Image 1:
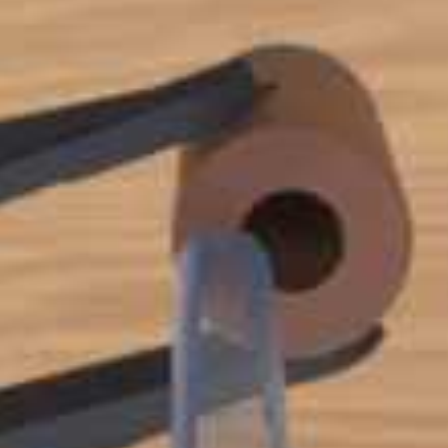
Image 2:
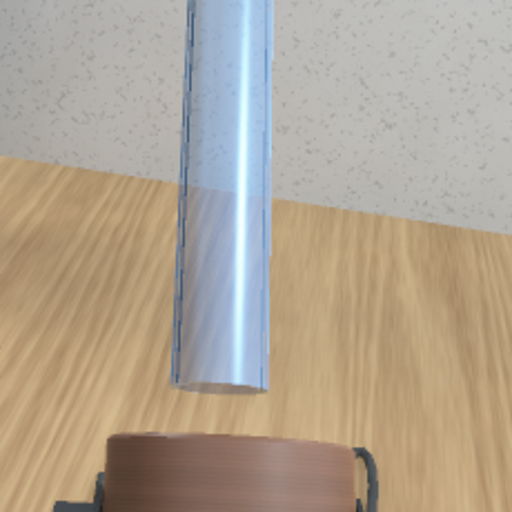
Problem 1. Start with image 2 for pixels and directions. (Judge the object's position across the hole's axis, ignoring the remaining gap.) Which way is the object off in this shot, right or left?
It's off to the left.
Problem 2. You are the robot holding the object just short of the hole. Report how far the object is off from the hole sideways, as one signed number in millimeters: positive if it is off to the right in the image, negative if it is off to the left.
-1.1 mm
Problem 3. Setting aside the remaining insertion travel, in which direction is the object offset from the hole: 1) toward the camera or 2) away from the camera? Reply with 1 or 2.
1
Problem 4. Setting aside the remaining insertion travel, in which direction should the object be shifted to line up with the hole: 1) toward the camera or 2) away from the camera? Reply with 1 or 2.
2
